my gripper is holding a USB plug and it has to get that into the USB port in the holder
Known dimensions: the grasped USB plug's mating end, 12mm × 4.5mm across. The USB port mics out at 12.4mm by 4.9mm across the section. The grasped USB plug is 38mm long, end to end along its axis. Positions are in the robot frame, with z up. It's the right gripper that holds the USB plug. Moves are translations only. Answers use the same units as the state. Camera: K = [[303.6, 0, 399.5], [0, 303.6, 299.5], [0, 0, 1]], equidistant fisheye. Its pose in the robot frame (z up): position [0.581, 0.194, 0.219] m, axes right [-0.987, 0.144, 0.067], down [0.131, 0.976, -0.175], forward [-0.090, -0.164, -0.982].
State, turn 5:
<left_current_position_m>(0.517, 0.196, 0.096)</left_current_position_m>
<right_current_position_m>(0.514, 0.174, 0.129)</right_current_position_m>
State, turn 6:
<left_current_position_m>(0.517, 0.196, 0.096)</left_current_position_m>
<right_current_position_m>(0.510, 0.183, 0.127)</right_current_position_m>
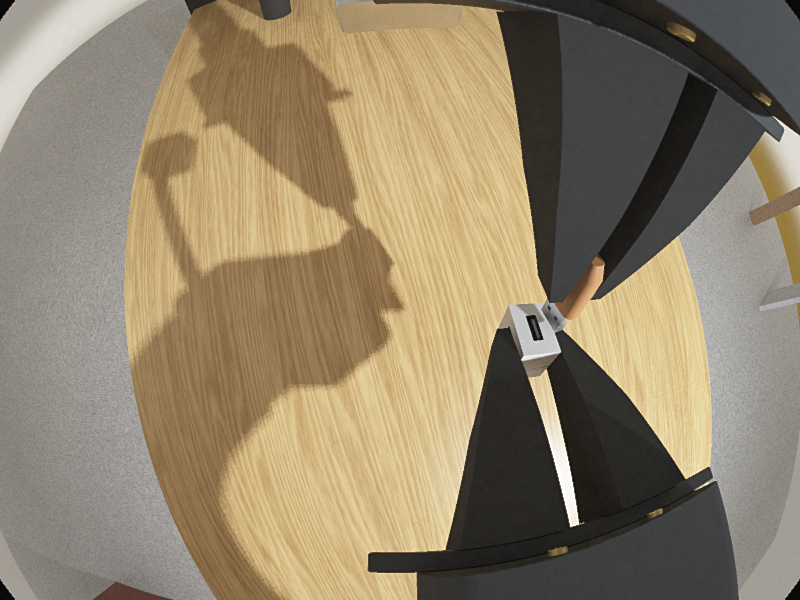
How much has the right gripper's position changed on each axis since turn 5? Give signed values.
(-0.004, 0.009, -0.002)

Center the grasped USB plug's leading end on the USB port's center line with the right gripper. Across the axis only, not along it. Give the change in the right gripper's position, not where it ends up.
(0.008, 0.000, 0.000)

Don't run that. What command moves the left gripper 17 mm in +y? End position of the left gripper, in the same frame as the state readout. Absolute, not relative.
(0.517, 0.213, 0.096)
